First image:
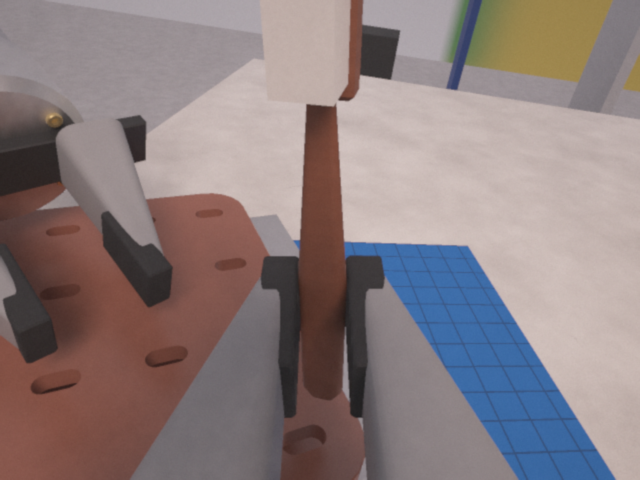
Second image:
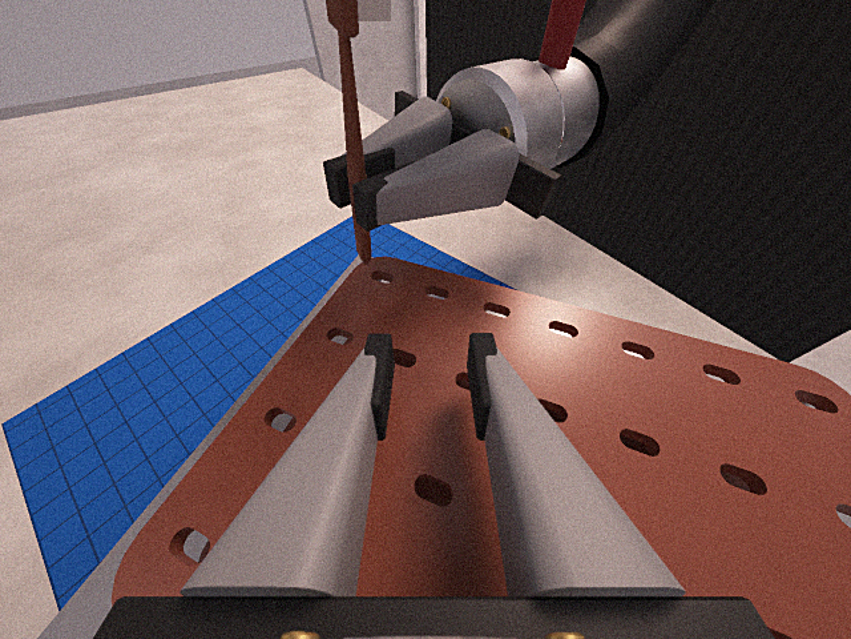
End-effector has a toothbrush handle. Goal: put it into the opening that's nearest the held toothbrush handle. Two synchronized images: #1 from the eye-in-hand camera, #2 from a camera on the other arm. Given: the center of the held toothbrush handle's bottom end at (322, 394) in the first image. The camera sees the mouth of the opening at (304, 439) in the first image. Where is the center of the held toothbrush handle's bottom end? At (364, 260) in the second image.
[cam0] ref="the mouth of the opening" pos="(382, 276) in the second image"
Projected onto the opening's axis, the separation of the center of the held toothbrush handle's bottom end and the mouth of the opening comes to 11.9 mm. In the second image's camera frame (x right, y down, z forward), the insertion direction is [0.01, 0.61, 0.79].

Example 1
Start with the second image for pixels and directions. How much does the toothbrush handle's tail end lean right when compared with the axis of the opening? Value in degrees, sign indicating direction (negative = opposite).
6

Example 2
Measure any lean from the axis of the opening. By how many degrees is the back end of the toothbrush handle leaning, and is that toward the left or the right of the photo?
6°, toward the right.

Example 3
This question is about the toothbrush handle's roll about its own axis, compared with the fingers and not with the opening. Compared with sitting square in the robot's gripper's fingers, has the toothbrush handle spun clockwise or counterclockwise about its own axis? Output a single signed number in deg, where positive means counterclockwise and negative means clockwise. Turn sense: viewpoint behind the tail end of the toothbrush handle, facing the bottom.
-15

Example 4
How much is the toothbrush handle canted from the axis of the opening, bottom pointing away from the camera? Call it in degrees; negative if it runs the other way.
4

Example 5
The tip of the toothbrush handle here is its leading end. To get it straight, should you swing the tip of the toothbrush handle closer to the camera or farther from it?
closer

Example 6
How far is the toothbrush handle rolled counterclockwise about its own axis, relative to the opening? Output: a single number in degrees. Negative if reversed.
-38

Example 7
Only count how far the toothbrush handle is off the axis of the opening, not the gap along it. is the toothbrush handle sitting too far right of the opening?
no
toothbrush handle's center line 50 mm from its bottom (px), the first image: (322, 241)
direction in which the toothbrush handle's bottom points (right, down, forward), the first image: [0.01, 0.79, 0.61]
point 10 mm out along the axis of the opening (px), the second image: (379, 261)
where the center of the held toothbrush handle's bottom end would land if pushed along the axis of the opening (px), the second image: (369, 278)
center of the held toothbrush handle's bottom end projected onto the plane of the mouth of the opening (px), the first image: (317, 421)

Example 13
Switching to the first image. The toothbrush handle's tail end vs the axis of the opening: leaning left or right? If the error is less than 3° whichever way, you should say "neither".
left

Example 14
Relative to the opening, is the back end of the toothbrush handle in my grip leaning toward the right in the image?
No
